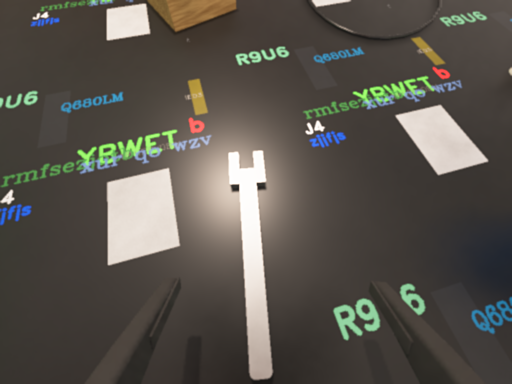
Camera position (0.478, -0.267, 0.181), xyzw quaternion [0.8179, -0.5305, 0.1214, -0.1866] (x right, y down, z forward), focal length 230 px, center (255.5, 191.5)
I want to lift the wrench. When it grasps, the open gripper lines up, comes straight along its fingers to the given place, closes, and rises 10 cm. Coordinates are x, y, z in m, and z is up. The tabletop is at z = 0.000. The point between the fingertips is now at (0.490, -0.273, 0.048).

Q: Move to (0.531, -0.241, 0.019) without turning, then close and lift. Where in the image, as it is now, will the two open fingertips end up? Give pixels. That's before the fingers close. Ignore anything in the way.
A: (186, 213) and (321, 215)

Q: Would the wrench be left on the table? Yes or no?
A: Yes

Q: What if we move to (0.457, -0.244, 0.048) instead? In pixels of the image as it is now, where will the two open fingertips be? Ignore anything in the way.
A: (95, 322) and (297, 326)

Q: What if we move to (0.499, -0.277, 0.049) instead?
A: (196, 269) and (381, 273)

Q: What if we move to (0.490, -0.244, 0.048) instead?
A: (136, 259) and (316, 262)

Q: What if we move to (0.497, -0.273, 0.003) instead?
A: (204, 278) and (343, 280)
